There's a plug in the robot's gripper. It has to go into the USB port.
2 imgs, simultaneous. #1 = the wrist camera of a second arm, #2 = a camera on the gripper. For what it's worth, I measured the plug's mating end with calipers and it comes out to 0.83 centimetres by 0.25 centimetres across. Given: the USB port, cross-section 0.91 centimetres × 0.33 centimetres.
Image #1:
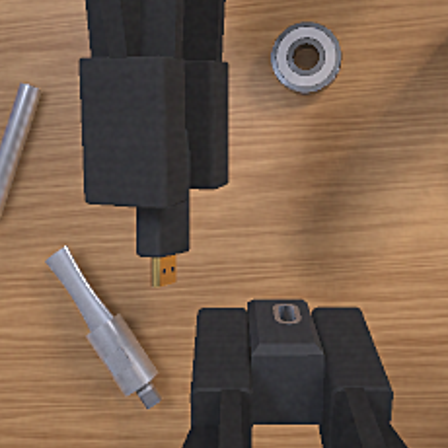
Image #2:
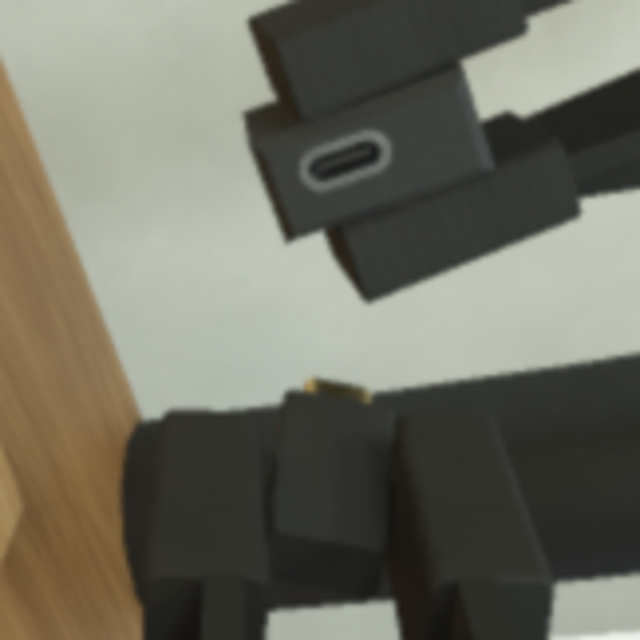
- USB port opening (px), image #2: [345, 160]
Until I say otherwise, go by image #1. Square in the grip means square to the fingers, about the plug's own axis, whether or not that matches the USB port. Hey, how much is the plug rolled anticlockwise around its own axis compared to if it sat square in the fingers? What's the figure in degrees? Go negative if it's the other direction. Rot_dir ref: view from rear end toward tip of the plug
-7.8
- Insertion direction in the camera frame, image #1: [0.00, 0.98, 0.20]
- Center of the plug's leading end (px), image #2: [337, 389]
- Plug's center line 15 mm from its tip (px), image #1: [163, 218]
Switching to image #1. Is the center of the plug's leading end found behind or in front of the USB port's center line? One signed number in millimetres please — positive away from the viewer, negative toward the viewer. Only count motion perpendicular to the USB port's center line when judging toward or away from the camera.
10.5
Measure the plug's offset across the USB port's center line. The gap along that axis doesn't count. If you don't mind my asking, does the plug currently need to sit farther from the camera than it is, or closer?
closer
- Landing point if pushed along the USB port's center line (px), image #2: [334, 378]
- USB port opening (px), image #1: [286, 313]
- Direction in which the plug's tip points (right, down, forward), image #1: [0.00, 1.00, 0.05]
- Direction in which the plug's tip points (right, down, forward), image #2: [0.11, -0.39, 0.91]
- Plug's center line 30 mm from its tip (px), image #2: [325, 533]
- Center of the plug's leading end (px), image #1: [164, 284]
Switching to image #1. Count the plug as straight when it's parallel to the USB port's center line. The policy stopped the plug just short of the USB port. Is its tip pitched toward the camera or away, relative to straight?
Its tip is pitched toward the camera.
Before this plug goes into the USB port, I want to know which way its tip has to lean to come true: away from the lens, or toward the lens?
Away from the lens
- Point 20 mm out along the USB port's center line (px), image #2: [366, 217]
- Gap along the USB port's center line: 2.9 mm
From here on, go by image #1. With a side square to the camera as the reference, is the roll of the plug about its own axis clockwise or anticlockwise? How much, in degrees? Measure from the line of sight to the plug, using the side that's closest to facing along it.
Clockwise, 34.5°
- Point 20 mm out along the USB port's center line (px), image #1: [288, 222]
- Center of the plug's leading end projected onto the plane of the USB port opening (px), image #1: [164, 296]
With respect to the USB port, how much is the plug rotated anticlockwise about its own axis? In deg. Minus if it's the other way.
-29.0
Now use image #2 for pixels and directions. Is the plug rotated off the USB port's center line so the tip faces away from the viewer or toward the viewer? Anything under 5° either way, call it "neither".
neither
